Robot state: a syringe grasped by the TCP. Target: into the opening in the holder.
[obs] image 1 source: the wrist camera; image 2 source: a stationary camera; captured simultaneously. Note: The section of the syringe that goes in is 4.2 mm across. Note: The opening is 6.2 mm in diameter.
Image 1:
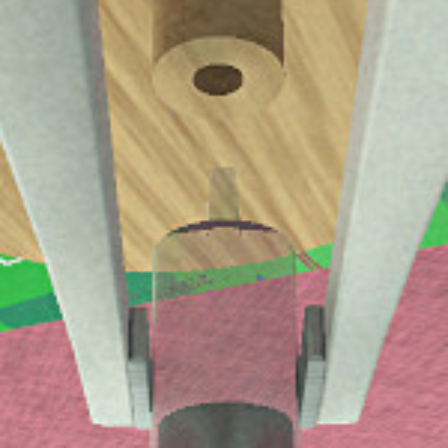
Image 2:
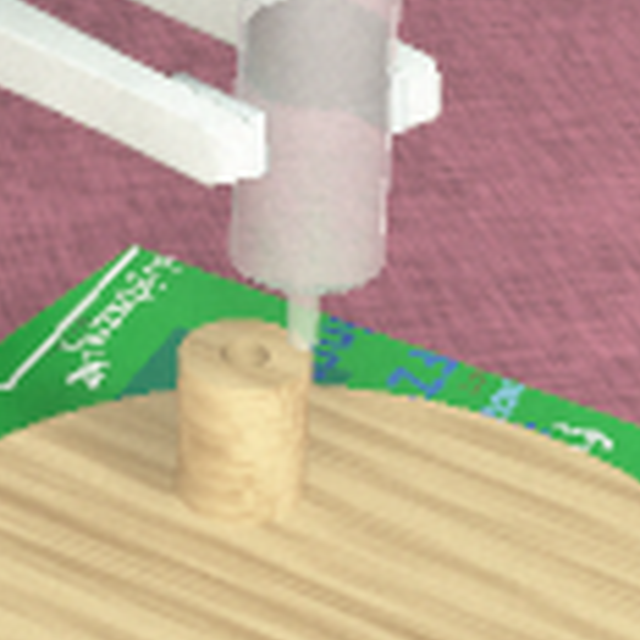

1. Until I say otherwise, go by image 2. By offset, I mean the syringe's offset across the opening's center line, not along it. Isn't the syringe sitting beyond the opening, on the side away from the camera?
No

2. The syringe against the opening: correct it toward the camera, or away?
away

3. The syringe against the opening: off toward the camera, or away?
toward the camera

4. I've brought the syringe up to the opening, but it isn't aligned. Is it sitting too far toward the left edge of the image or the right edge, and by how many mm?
The right edge, 6.5 mm

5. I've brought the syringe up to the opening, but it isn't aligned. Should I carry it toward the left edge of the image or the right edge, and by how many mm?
The left edge, 6.5 mm

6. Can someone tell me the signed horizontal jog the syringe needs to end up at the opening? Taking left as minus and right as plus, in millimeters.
-6.5 mm
